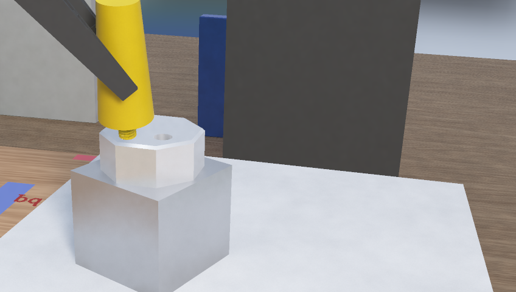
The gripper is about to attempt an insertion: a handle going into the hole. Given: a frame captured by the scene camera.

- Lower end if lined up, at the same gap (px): [162, 123]
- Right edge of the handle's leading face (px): [136, 135]
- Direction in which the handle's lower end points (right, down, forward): [-0.04, 0.85, 0.53]
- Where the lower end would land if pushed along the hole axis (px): [128, 150]
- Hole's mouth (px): [162, 137]
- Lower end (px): [127, 135]

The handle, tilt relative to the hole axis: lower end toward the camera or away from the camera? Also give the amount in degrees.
Away, 12°

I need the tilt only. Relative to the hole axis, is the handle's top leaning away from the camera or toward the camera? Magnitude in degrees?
Toward, 12°
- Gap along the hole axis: 9 mm
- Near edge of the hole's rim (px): [163, 140]
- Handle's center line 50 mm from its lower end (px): [121, 53]

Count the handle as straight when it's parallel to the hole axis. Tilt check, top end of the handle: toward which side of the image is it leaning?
Left

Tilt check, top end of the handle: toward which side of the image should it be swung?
Right

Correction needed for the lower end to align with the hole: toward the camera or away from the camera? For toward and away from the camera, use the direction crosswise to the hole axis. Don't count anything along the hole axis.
Away

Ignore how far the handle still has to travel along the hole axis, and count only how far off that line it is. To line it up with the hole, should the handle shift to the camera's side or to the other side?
the other side
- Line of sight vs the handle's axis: 59°
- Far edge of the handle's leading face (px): [127, 131]
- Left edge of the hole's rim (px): [153, 137]
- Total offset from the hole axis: 30 mm
